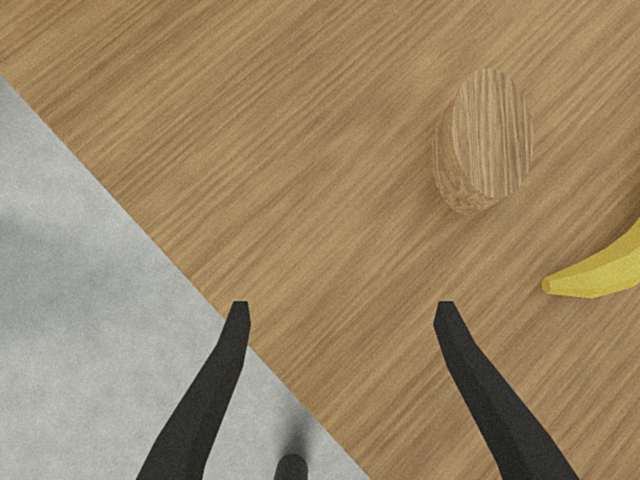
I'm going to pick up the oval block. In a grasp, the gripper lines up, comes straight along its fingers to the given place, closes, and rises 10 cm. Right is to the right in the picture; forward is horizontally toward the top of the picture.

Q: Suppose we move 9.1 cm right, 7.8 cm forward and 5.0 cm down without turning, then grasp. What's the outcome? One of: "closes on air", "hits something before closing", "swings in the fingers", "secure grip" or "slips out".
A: closes on air
